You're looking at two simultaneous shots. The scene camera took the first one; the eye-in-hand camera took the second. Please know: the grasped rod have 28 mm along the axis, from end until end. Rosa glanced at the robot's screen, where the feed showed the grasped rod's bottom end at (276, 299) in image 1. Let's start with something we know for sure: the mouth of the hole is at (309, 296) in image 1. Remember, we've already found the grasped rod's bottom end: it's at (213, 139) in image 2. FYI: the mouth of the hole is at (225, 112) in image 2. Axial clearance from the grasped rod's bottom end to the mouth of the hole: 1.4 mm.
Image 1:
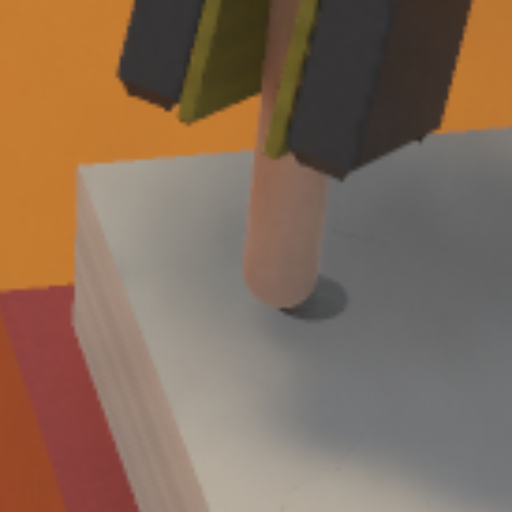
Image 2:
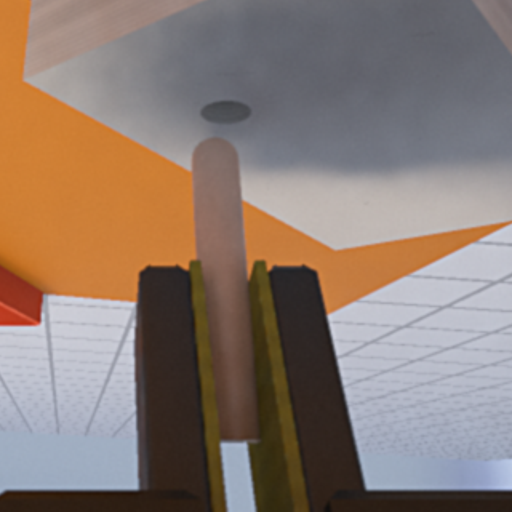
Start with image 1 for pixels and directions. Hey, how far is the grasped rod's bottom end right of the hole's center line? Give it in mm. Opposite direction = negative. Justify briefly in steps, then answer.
Tip at (276, 299), hole at (309, 296)
Gap along the axis ≈ 1.4 mm
Pushed straight in, it lands at (276, 318)
Its miss has a component of 32.3 px left
Scale that way ≈ 16.14 px/mm
Offset = 32.3 / 16.14 = 2.0 mm
=> -2.0
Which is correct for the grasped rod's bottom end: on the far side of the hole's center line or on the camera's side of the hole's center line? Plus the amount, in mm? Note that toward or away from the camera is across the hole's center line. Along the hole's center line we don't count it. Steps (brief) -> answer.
Image 1: tip at (276, 299), hole at (309, 296)
Image 2: tip at (213, 139), hole at (225, 112)
Let g be the gap along the axis, d the offset away from image 1's camera, and s the offset to the right in image 1
s ≈ -2.0 mm
In image 1 it looks -0.3 mm out along the axis: 0.81 g + 0.59 d = -0.3
In image 2 it looks 2.6 mm out along the axis: 0.89 g - 0.44 d - 0.13 s = 2.6
Solving: g = 1.4 mm, d = -2.5 mm
=> Camera's side, 2.5 mm
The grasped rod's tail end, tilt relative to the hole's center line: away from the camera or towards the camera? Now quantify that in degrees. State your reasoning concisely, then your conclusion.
If it were straight, the grasped rod would be seen about 54° from end-on
It's seen about 53° from end-on
Its tail end leans 54 - 53 = 1° towards the camera, so its tip points away from the camera
=> Towards, 1°
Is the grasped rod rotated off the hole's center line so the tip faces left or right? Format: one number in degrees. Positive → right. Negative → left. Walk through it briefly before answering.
Tip at (276, 299)
10 mm back along its center line: (291, 167)
If it were straight, that would be at (283, 164)
The difference has a component of 8.3 px right
At about 16.47 px/mm, that's 8.3 / 16.47 = 0.5 mm
Its tail end leans asin(0.5 / 10) = 3° that way, so its tip points left
=> -3
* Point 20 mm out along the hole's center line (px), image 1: (323, 25)
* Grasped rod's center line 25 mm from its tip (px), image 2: (230, 400)
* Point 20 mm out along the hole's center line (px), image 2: (227, 318)
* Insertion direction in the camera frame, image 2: [0.06, -0.92, 0.38]
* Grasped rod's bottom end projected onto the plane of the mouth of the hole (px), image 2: (213, 126)
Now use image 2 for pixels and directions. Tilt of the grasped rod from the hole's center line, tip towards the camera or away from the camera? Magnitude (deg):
Towards, 1°
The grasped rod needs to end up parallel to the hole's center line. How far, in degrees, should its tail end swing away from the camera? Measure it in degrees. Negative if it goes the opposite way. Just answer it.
-1
